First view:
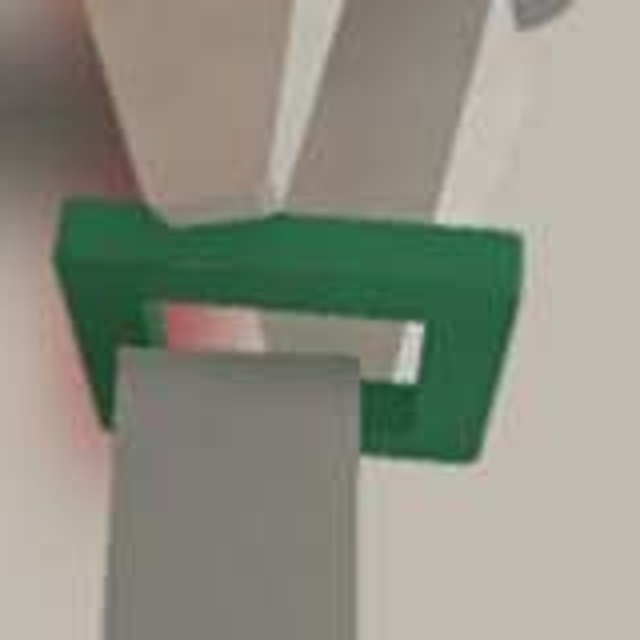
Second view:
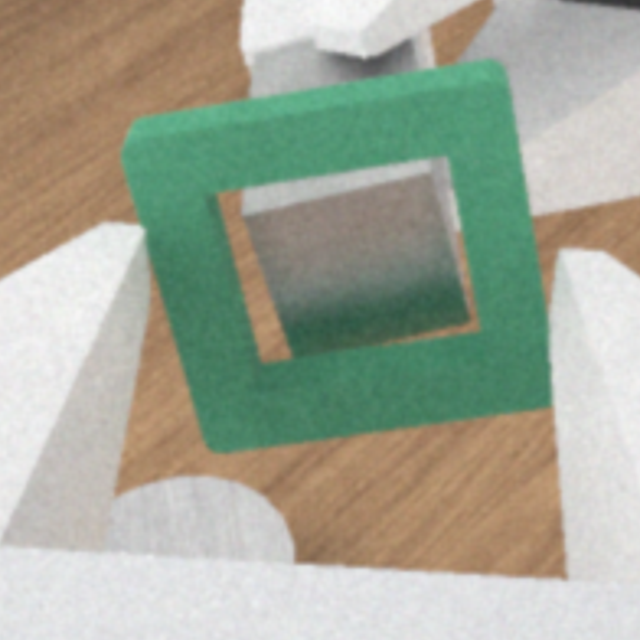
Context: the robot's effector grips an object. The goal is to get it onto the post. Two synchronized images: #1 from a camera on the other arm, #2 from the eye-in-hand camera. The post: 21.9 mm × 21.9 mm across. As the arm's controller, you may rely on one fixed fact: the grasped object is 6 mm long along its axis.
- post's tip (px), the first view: [237, 394]
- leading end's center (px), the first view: [286, 372]
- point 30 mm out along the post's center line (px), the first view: [246, 123]
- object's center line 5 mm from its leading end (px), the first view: [291, 326]
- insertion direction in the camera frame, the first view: [-0.03, 0.94, -0.34]
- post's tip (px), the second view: [359, 270]
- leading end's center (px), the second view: [349, 251]
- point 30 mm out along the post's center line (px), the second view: [372, 456]
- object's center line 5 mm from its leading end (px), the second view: [348, 275]
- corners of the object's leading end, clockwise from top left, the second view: [125, 118], [504, 54], [557, 374], [213, 423]
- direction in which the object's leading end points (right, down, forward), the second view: [0.03, -0.40, 0.92]
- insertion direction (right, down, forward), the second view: [-0.03, -0.46, 0.89]
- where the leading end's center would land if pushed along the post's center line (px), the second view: [349, 238]
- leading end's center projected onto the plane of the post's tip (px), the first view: [285, 396]
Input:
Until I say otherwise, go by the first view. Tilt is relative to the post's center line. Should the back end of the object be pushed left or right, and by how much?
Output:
Left, 4°
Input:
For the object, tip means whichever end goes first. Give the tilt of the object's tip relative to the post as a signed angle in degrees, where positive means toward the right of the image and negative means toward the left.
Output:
-4°
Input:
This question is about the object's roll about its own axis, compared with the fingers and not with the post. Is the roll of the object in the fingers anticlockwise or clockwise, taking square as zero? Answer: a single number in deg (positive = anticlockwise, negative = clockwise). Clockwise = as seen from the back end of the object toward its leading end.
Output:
14
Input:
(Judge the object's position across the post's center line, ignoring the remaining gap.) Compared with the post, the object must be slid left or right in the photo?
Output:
Left
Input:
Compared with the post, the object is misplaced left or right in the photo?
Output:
Right
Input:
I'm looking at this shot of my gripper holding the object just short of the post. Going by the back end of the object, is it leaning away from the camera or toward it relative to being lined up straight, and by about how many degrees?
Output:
Away from the camera, 2°
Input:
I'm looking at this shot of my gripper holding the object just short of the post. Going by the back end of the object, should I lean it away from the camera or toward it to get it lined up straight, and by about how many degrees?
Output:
Toward the camera, 2°
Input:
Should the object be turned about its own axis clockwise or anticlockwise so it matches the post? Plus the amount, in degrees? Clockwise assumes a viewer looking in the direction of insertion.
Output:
3° anticlockwise
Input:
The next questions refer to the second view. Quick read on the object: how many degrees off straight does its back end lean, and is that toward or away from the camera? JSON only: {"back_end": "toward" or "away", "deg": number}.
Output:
{"back_end": "toward", "deg": 4}
